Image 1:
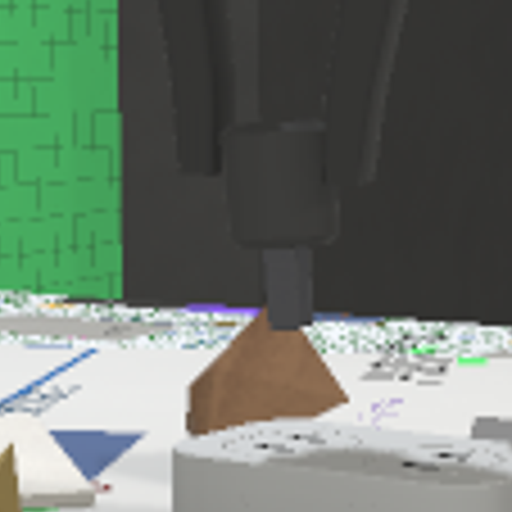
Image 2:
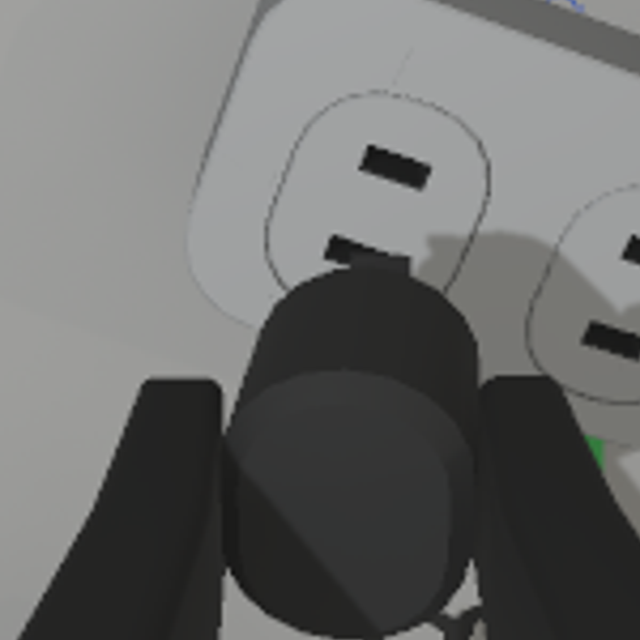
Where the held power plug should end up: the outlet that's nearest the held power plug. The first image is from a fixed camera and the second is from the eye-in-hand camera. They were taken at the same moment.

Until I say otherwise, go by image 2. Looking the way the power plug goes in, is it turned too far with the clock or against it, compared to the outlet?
Against it
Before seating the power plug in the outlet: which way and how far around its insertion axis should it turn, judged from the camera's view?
clockwise 20°
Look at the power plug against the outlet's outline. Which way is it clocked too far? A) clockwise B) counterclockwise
B
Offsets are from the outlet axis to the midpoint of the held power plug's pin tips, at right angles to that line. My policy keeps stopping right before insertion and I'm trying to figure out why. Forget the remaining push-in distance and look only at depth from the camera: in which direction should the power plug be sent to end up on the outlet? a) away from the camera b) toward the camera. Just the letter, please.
b
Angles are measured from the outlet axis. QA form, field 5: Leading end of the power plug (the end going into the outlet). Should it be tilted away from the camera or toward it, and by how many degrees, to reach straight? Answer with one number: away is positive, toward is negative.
-2°
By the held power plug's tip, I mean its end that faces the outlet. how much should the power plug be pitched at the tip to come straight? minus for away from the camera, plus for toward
+2°
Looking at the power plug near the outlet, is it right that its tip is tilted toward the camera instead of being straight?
No
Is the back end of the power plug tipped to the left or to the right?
left
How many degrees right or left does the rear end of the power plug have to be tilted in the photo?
5° right.
